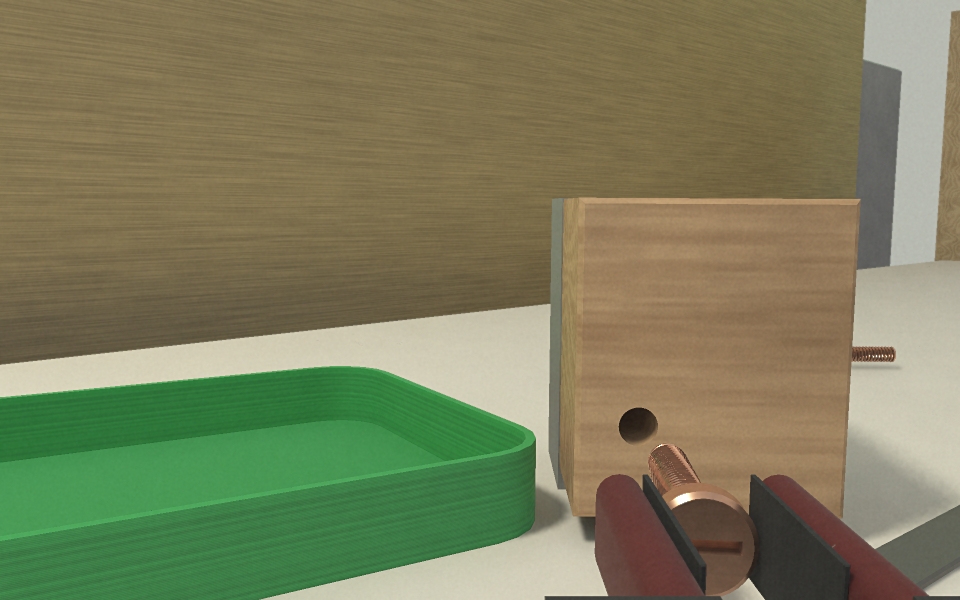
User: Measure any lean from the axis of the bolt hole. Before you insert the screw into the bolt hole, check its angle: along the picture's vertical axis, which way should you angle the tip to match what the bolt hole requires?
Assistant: Up
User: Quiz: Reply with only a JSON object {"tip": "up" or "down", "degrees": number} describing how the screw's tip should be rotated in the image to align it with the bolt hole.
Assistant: {"tip": "up", "degrees": 5}
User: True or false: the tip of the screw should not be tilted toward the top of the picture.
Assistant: False
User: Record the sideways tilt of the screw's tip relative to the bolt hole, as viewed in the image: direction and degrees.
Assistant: Right, 6°
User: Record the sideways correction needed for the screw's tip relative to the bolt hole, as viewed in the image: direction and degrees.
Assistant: Left, 6°
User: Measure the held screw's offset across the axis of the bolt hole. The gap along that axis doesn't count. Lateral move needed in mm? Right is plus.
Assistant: -1.0 mm
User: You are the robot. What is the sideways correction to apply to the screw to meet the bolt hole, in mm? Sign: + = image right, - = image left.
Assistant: -1.0 mm
